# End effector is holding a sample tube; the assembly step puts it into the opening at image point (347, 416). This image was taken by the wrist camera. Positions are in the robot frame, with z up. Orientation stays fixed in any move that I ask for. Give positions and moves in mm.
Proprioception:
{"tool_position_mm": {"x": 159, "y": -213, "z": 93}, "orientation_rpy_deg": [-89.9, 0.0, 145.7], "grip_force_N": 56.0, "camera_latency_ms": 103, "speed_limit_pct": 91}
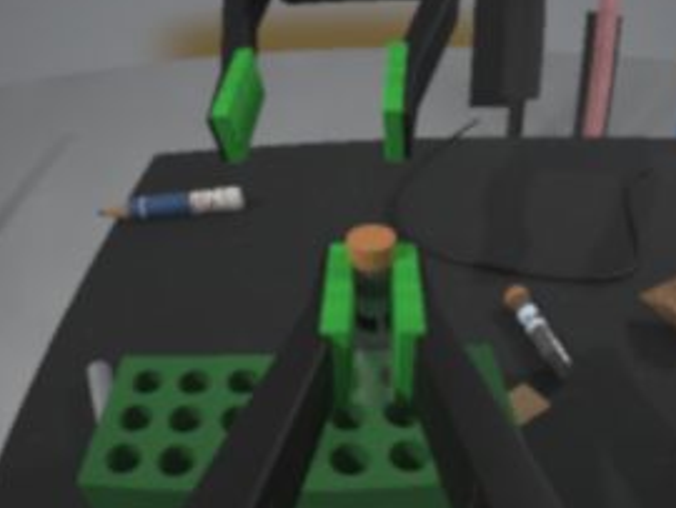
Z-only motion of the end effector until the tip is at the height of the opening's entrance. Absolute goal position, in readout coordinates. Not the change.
{"x": 159, "y": -213, "z": 86}

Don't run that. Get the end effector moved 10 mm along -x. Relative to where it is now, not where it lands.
{"x": -10, "y": 0, "z": 0}
